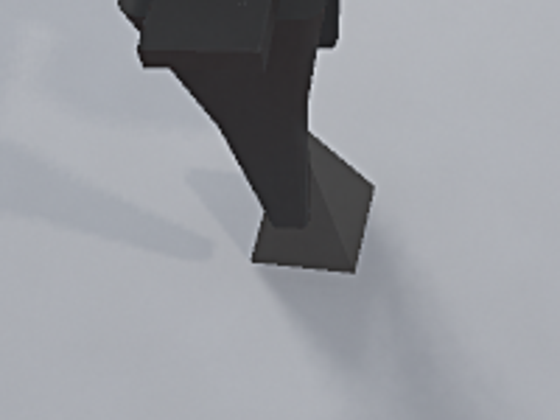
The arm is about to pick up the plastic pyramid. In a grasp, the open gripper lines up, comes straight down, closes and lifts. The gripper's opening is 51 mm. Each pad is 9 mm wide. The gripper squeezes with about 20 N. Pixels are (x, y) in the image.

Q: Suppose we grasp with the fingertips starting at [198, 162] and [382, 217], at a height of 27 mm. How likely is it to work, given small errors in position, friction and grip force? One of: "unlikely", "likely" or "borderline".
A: unlikely
